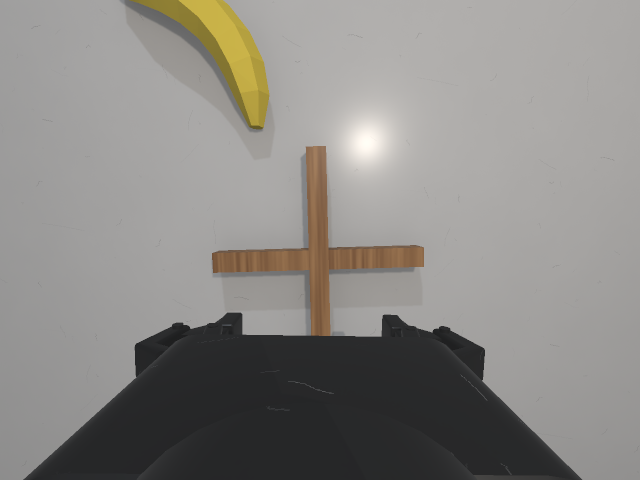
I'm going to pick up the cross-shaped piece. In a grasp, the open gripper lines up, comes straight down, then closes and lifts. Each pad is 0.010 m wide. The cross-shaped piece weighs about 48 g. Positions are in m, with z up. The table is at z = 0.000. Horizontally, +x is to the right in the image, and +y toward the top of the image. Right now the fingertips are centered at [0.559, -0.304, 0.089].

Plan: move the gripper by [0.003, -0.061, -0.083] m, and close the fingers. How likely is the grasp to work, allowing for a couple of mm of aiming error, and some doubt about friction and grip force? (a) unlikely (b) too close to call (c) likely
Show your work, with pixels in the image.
Open fingertips: [272, 359] and [359, 360]
Their height above the table: 0.006 m
Way in: clear.
The fingers overlap it by 0.011 m from their tips.
Width at the pads: 0.014 m
Once gripped, the pads press on it head-on.
Weight: about 48 g
Center of mass: [318, 258], 0.083 m horizontally from the middle of where it's gripped
The pads can hold that.
Answer: c

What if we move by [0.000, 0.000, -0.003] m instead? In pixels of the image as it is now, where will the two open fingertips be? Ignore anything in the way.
[243, 323] and [380, 325]

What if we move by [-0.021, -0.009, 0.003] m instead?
[198, 345] and [341, 347]

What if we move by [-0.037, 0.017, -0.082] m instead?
[221, 264] and [311, 266]

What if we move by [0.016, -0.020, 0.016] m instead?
[270, 381] and [424, 383]

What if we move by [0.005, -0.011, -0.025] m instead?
[261, 326] and [379, 328]

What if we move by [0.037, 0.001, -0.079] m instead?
[314, 285] and [404, 286]
